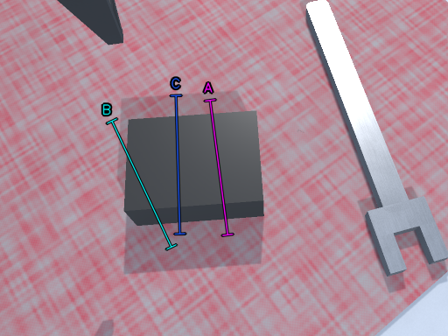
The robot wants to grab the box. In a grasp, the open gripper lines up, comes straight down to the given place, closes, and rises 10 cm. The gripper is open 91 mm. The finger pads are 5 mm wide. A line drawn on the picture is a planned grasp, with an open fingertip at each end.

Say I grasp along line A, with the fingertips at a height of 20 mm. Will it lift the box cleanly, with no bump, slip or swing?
Yes
